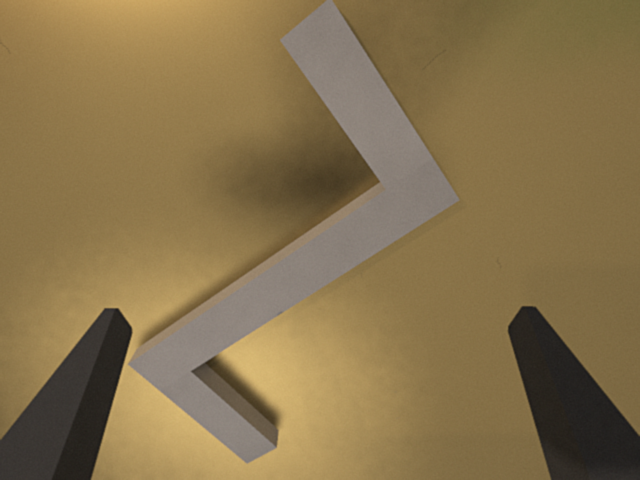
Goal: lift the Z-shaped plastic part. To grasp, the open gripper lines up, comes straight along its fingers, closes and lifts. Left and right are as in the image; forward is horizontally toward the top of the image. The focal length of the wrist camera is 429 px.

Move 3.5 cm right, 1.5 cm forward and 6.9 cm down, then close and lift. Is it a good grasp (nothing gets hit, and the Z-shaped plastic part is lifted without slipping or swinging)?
Yes.

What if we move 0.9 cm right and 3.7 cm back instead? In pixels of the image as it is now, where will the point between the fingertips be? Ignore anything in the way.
(351, 419)

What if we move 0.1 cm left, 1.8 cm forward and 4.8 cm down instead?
(316, 193)
